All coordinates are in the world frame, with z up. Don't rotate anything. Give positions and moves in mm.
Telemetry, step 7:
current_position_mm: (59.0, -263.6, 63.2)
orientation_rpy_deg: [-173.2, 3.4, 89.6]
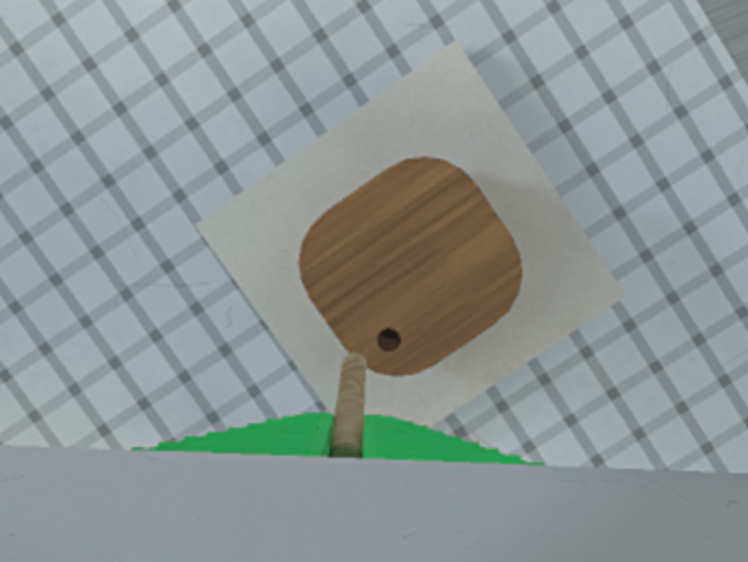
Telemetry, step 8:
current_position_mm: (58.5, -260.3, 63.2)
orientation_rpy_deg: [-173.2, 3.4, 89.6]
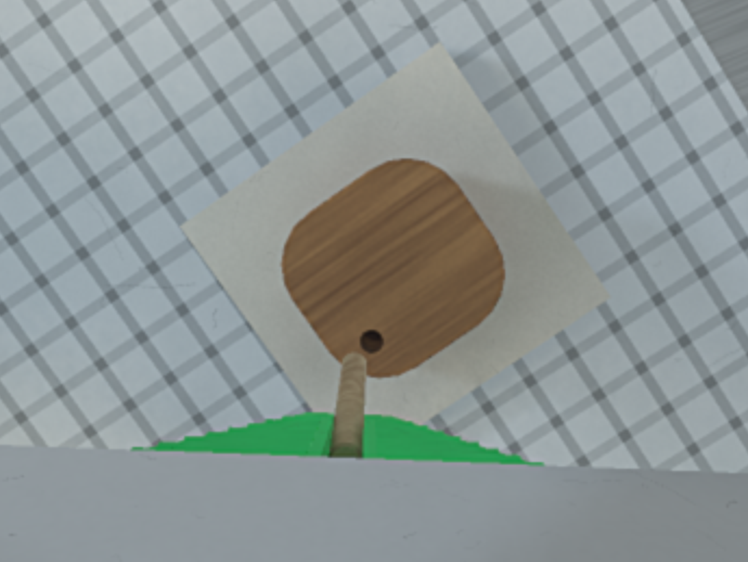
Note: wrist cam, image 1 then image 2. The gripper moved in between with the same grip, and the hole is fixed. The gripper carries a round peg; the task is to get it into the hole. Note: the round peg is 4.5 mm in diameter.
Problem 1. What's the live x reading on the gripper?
58.5

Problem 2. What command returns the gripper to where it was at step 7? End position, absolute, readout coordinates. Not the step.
(59.0, -263.6, 63.2)
